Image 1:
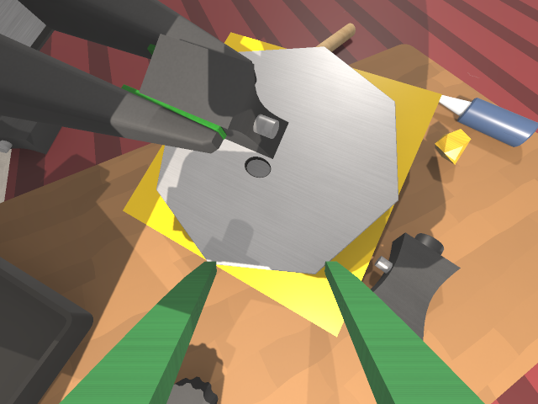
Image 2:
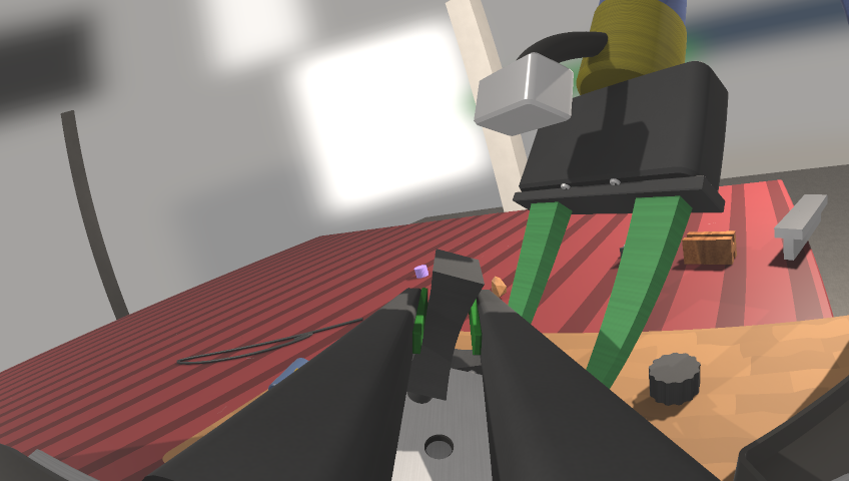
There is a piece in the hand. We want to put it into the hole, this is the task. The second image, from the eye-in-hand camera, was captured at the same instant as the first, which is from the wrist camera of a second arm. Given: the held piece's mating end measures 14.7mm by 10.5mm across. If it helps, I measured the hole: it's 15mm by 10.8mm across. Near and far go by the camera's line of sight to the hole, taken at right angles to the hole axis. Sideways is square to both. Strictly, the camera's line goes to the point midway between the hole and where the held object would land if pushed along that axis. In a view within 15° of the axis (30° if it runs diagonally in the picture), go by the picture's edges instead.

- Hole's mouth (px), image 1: (257, 167)
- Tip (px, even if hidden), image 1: (257, 134)
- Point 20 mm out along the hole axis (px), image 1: (249, 152)
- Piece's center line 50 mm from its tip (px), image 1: (198, 84)
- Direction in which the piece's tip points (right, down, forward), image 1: [0.26, 0.01, 0.96]
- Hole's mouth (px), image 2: (439, 446)
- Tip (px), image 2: (419, 392)
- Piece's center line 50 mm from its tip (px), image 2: (456, 271)
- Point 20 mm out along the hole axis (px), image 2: (440, 407)
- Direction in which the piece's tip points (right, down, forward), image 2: [-0.25, 0.95, 0.20]
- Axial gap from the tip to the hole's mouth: 25.2 mm
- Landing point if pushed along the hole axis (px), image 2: (419, 442)
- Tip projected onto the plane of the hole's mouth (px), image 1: (266, 156)
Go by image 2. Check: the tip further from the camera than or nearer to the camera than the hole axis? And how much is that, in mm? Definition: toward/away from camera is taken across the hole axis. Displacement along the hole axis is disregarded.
Further, 2.1 mm
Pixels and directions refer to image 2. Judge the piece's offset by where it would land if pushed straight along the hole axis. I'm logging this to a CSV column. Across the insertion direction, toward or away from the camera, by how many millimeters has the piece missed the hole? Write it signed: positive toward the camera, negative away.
-2.1
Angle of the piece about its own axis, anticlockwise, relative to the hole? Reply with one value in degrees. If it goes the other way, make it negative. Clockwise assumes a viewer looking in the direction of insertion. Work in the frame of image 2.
0
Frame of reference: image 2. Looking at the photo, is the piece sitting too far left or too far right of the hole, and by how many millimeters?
Too far left, 7.9 mm
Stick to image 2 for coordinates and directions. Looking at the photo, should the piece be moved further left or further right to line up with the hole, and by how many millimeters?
Further right, 7.9 mm
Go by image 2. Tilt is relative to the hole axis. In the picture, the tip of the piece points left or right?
left
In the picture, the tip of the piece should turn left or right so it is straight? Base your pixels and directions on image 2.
right
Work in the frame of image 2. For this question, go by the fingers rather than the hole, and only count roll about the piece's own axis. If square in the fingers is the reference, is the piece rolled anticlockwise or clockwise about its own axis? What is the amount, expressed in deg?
0°
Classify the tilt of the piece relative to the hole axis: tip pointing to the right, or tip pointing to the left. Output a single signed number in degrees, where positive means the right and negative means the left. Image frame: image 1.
11
